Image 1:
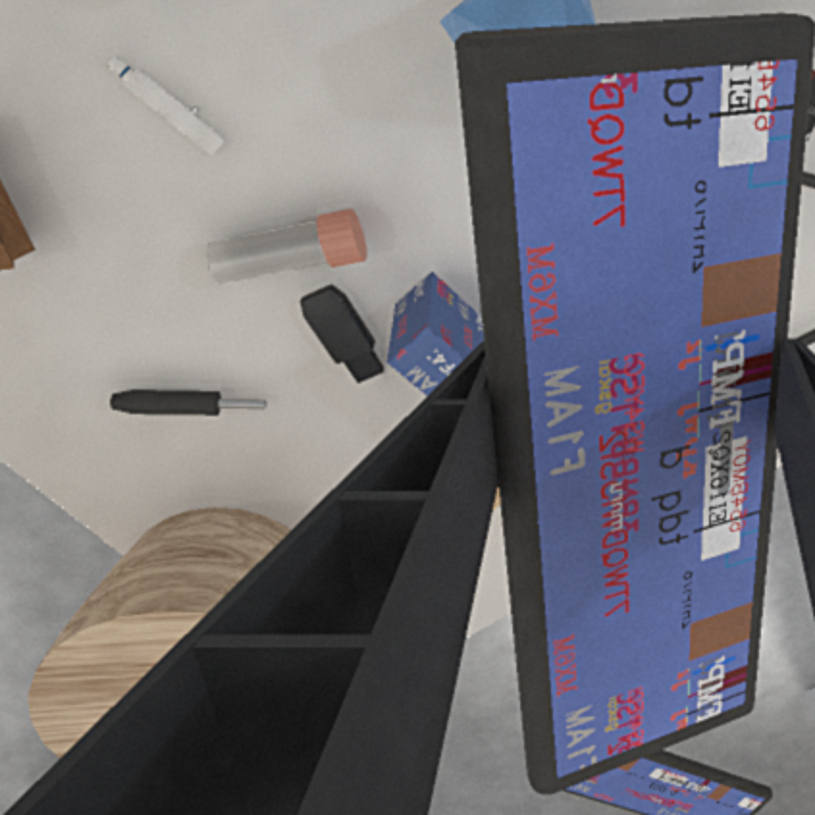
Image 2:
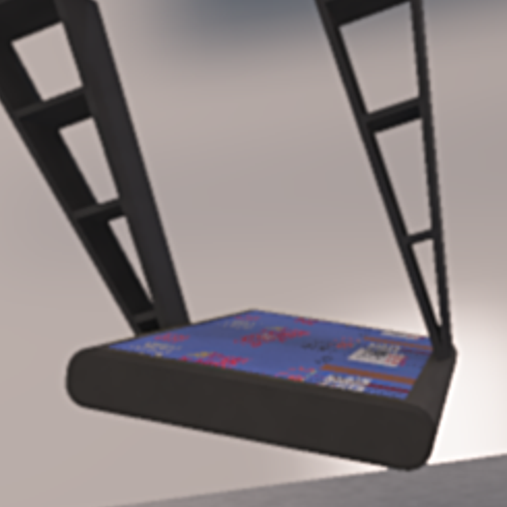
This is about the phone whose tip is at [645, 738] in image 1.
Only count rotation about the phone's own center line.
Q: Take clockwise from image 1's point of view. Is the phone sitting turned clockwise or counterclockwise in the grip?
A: counterclockwise
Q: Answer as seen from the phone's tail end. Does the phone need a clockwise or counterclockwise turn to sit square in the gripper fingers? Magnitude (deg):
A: clockwise, 25°
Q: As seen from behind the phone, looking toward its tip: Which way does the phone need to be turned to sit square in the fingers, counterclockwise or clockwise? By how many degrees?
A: clockwise, 25°
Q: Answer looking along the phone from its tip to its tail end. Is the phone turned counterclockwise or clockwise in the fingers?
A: clockwise
